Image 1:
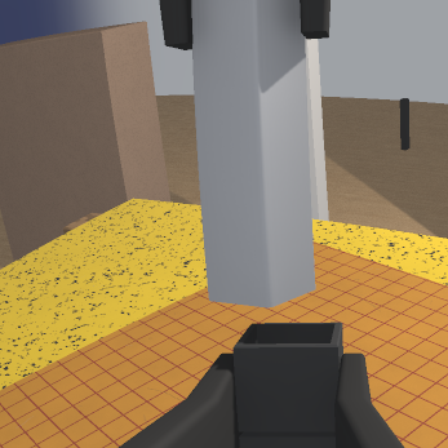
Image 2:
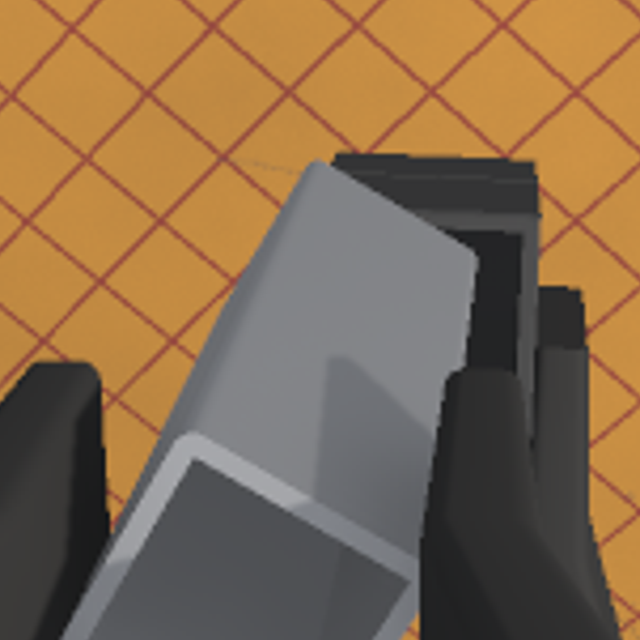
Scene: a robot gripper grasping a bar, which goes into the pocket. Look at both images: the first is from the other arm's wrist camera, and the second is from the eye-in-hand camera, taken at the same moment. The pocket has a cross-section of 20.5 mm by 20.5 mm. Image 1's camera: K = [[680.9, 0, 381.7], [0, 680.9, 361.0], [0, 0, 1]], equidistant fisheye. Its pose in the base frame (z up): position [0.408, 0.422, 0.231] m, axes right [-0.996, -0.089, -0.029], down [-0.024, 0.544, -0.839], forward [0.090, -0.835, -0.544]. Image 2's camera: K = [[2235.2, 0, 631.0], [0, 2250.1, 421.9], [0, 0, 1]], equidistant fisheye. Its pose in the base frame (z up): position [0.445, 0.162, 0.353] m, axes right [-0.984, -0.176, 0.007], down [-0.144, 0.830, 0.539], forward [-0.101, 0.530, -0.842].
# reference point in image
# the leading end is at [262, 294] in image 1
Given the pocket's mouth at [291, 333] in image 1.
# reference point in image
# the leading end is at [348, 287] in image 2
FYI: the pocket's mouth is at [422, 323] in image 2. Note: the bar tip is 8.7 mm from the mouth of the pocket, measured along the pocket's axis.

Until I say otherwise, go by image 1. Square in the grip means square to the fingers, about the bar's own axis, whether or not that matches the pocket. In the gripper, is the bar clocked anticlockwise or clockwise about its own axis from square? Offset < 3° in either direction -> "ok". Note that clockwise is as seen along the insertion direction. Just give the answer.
clockwise
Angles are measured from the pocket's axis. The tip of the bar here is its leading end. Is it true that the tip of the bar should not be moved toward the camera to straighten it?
No
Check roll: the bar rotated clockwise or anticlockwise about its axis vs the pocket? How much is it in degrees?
29° clockwise
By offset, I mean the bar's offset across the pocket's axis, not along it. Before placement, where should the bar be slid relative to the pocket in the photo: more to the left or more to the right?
It should be slid more to the right.
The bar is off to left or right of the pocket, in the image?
Left
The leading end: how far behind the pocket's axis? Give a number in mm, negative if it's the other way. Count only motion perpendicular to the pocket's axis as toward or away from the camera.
+6.5
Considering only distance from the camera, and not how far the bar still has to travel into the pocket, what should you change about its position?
Move it closer to the camera
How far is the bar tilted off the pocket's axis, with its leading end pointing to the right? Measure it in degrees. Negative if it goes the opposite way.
+2
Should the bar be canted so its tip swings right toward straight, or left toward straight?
Left
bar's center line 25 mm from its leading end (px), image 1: [256, 194]
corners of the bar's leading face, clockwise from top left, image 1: [206, 300], [256, 282], [317, 288], [270, 308]
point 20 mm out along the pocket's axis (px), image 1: [288, 251]
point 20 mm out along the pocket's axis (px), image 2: [416, 370]
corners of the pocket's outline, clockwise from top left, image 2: [329, 224], [523, 232], [514, 420], [324, 413]
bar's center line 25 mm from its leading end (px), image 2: [323, 363]
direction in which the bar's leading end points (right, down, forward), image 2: [-0.03, -0.33, 0.94]
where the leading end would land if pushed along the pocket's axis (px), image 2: [353, 269]
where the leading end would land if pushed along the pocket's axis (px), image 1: [264, 328]
